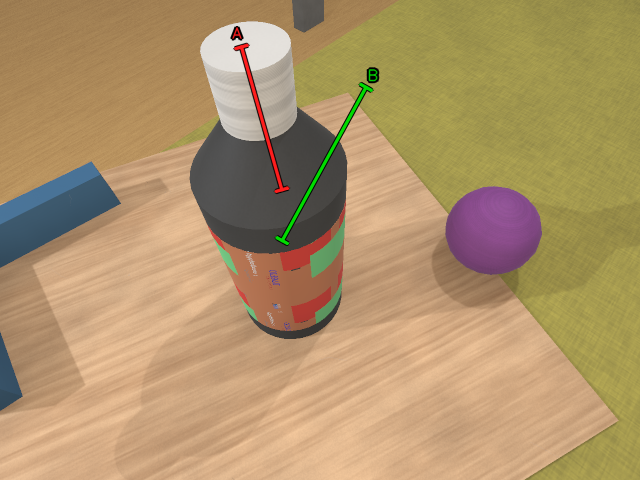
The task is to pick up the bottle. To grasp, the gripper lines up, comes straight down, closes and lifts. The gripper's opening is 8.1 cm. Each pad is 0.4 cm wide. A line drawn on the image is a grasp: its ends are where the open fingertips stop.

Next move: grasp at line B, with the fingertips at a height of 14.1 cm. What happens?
The fingers miss it, and close on air.
